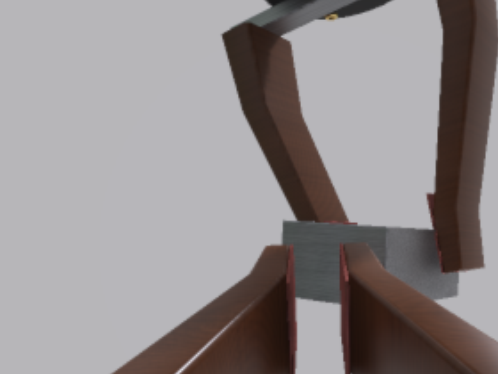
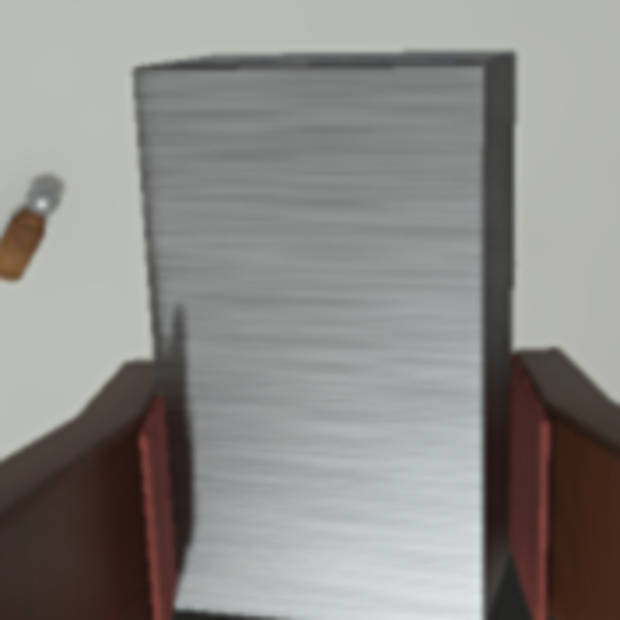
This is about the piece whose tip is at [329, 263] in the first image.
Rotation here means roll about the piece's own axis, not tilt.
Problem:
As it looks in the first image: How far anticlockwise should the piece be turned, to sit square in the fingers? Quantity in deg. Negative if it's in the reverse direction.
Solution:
+16
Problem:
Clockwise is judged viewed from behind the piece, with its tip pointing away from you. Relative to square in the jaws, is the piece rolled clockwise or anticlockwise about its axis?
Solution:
anticlockwise
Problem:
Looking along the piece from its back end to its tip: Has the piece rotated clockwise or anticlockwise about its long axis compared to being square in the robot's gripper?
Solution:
anticlockwise
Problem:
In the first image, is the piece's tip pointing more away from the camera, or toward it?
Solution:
toward
